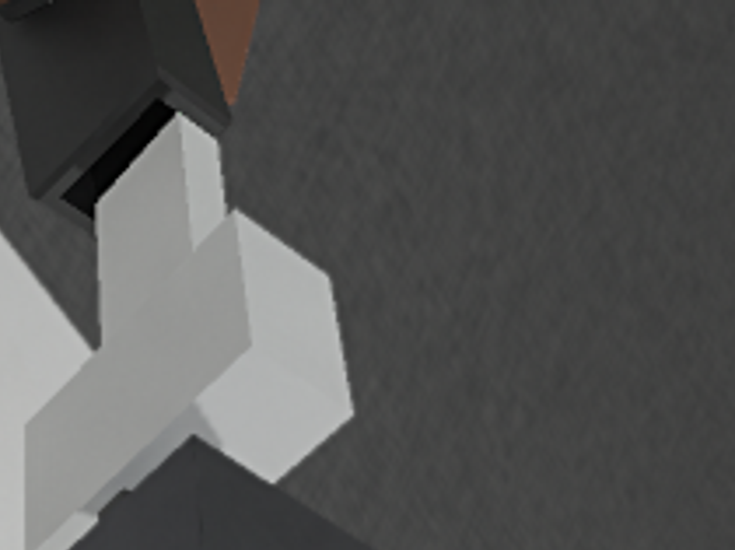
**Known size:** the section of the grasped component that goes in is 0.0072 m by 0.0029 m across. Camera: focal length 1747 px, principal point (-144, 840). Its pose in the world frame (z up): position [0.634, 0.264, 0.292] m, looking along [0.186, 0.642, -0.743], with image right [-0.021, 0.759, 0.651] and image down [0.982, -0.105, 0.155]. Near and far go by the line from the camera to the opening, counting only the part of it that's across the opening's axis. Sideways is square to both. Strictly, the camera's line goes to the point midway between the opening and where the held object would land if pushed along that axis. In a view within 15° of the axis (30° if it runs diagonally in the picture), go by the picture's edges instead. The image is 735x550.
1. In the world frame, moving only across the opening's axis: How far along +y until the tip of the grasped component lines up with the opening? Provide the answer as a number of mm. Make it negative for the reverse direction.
-0.1
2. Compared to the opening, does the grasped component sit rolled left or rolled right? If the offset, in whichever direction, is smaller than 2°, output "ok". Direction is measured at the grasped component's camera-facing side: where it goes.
Left
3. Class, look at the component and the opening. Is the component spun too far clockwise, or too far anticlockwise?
anticlockwise
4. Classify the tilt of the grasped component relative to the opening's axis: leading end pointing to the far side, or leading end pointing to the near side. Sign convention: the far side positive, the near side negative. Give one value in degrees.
8
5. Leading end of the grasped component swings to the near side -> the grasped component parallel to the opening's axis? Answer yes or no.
Yes
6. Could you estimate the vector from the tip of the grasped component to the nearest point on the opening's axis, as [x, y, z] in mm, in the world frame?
[0.9, -0.1, -1.2]
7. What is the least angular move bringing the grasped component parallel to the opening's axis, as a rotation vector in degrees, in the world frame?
[-6, 1, 8]
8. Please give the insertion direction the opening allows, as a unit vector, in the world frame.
[-0.73, 0.37, -0.58]
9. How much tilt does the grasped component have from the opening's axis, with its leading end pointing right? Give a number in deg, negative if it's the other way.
6
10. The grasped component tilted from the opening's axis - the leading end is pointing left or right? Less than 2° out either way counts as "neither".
Right
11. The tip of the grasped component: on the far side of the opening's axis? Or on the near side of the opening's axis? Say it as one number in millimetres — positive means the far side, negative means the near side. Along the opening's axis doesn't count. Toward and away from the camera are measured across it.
-0.9
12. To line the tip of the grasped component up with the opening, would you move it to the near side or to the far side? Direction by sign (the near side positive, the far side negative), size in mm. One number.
-0.9
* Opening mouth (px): (130, 164)
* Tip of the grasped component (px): (155, 170)
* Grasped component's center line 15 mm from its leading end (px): (167, 328)
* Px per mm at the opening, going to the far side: 13.9
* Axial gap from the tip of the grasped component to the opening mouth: 2.3 mm
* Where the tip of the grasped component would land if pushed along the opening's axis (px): (148, 145)
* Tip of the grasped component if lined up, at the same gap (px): (136, 190)
